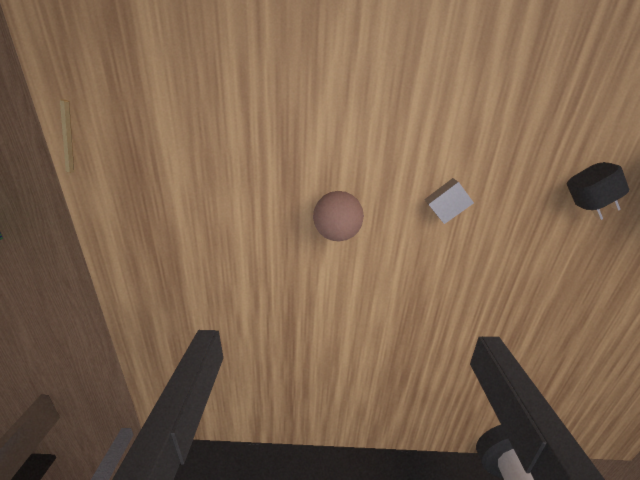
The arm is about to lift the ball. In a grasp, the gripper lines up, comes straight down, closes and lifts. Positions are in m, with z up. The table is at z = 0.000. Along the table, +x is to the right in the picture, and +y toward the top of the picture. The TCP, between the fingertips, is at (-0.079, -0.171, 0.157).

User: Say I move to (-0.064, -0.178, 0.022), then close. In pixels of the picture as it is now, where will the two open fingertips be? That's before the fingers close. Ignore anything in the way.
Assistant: (294, 220) and (416, 222)

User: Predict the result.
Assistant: It's held firmly, and lifts cleanly.

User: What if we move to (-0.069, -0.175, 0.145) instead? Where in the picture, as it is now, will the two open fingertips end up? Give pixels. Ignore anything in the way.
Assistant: (255, 328) and (483, 333)

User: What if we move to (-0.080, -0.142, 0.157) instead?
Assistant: (206, 279) and (490, 285)

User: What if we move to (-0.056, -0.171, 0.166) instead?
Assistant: (279, 363) and (551, 369)

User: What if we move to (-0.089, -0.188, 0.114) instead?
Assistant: (232, 306) and (412, 310)
